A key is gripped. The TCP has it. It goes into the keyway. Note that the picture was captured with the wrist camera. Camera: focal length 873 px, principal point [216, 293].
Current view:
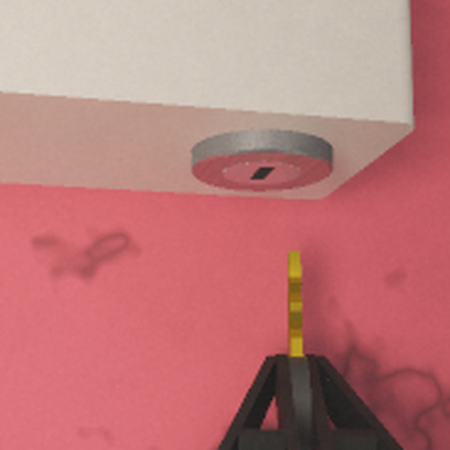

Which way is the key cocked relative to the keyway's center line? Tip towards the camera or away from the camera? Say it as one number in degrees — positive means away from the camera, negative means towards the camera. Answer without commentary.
0
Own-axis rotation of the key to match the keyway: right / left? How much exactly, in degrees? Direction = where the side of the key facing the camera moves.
Hard to tell from this view: somewhere between 2° left and 29° right. I'd look again from closer, or from another side.
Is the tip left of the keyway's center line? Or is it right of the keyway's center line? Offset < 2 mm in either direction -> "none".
Right
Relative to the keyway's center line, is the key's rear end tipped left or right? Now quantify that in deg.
0°
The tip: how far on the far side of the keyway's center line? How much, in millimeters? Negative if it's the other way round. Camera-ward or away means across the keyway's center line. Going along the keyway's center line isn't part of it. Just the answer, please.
18.5
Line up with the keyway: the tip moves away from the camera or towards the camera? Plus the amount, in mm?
Towards, 18.5 mm
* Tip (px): [294, 252]
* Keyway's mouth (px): [261, 173]
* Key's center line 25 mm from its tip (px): [296, 391]
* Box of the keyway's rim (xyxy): [249, 166, 275, 179]
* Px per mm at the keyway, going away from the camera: 1.8
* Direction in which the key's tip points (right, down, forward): [0.00, -0.99, 0.15]
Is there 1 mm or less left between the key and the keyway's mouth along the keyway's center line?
No
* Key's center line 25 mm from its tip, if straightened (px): [296, 391]
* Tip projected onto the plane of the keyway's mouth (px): [293, 201]
